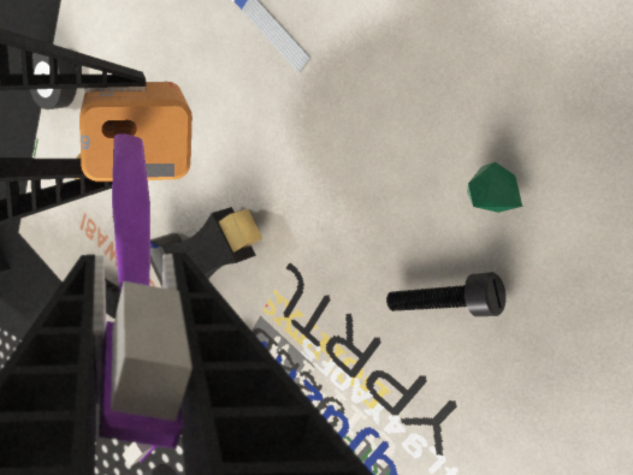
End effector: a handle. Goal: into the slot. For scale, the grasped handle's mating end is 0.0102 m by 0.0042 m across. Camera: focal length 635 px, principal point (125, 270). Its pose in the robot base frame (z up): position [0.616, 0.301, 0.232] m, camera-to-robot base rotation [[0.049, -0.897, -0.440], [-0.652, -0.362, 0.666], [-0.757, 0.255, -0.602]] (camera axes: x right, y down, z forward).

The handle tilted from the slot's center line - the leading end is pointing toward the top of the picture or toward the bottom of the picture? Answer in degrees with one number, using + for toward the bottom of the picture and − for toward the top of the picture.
-0.8
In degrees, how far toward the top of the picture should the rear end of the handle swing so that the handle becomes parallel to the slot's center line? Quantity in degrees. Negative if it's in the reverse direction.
0.8
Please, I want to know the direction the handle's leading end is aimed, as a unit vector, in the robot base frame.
[0.01, 0.76, -0.65]
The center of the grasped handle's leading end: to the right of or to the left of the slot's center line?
Right
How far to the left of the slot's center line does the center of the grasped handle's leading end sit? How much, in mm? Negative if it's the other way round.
-3.1
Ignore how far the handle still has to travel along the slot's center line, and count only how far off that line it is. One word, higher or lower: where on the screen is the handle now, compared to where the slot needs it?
lower
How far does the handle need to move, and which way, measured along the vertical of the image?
2.8 mm toward the top
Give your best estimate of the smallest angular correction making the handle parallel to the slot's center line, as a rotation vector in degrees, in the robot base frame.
[0, 0, 1]
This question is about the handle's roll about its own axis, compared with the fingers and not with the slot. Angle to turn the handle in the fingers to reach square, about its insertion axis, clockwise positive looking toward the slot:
-12.3°
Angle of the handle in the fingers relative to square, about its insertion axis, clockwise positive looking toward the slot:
+12.3°
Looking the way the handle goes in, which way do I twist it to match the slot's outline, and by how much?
Counterclockwise, 12.3°
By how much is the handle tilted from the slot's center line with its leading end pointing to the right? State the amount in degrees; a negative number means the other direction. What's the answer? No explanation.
0.4
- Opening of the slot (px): (119, 129)
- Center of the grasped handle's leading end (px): (128, 138)
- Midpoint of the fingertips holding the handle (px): (133, 289)
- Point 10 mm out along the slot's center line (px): (119, 136)
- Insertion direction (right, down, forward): [-0.01, -0.44, 0.90]
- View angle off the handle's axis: 15.2°
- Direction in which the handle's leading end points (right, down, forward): [-0.01, -0.45, 0.89]
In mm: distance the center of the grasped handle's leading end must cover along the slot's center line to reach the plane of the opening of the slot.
Hard to tell when looking along the axis: about 0 to 11 mm. A side view would settle it.
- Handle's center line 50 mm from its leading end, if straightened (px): (131, 184)
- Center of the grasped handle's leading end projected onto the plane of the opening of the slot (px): (128, 137)
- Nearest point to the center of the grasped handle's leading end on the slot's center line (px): (119, 130)
